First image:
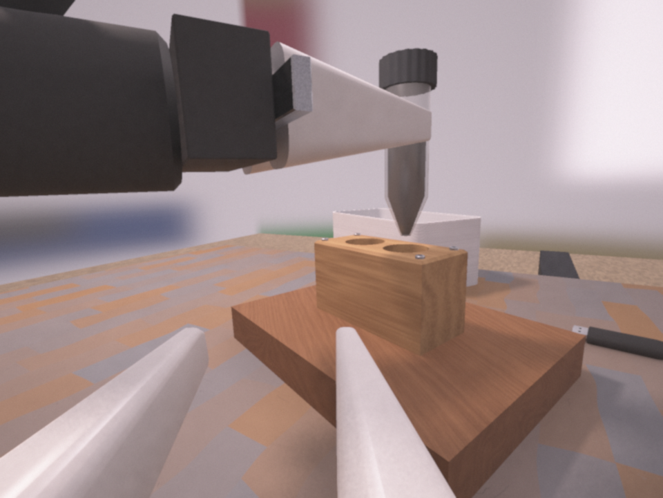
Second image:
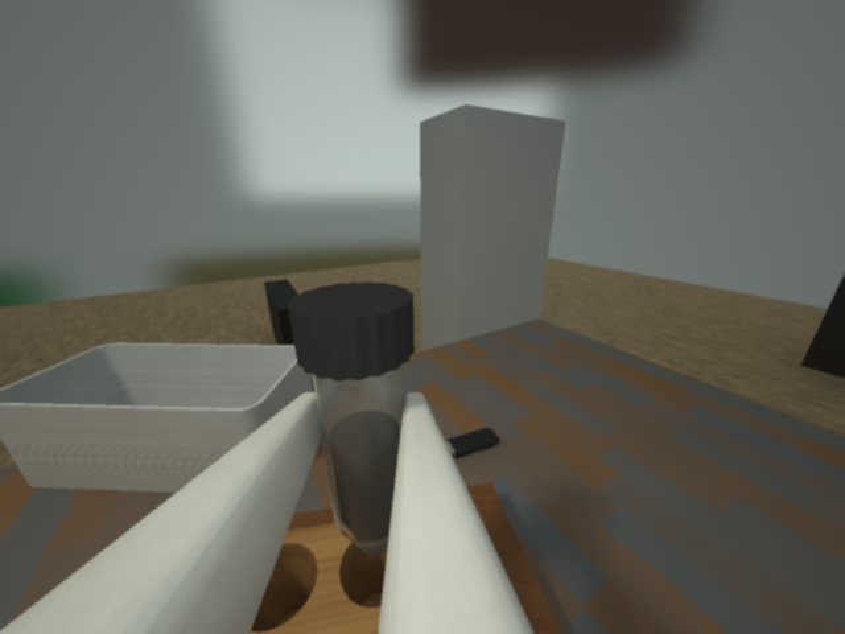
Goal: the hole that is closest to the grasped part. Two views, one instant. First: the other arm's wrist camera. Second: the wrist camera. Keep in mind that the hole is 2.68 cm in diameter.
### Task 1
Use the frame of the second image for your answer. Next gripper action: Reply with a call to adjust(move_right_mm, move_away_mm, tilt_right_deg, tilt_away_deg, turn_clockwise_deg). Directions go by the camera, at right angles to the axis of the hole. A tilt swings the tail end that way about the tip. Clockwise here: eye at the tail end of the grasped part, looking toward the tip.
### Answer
adjust(0.1, 0.0, 0, 0, 0)
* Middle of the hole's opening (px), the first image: x=405, y=248
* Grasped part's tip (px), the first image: x=405, y=235
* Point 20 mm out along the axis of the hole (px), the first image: x=405, y=214
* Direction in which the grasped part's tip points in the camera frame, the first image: [0.03, 0.98, 0.19]
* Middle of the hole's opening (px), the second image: x=377, y=563
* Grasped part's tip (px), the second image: x=375, y=549
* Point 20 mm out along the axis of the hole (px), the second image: x=373, y=525
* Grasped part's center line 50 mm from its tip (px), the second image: x=365, y=437
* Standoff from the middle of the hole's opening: 7.7 mm
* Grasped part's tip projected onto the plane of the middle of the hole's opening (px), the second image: x=376, y=563
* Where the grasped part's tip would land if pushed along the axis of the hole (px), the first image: x=405, y=248
